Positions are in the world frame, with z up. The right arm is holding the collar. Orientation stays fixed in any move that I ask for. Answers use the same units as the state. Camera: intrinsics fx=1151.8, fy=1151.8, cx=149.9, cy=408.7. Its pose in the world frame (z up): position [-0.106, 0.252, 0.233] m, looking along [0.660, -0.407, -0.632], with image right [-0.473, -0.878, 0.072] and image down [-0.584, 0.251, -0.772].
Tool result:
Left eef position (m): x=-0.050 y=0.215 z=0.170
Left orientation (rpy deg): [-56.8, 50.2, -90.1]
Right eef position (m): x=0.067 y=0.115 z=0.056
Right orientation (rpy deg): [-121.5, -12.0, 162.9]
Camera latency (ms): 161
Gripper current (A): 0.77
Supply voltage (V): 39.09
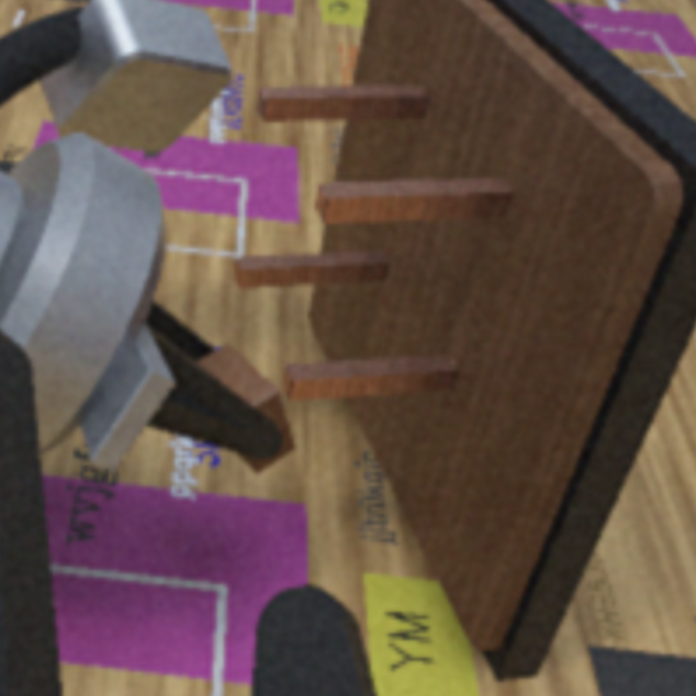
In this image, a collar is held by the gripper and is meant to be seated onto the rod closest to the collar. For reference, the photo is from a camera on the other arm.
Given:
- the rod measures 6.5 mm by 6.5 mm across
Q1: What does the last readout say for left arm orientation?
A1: [-56.8, 50.2, -90.1]
